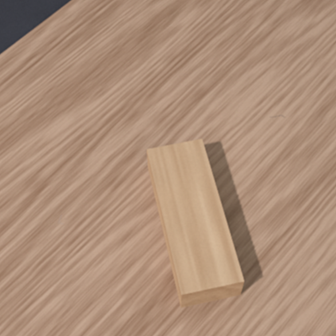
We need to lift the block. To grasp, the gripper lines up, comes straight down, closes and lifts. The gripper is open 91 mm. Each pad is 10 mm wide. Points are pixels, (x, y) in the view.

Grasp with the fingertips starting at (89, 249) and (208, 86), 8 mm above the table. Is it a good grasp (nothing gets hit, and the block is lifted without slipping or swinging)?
No.
